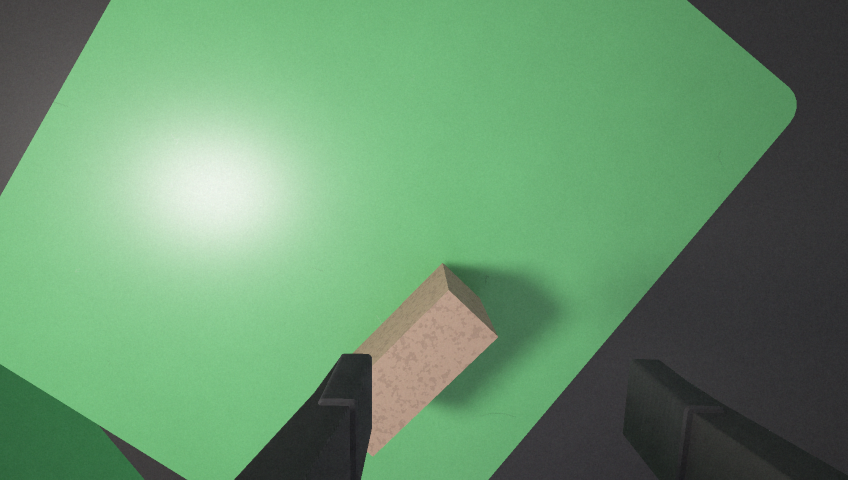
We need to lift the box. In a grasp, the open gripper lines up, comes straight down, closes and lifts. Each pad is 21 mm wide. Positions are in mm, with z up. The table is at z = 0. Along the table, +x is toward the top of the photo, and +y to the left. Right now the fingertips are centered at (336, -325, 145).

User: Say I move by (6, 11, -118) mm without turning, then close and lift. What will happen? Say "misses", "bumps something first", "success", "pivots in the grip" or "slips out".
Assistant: slips out
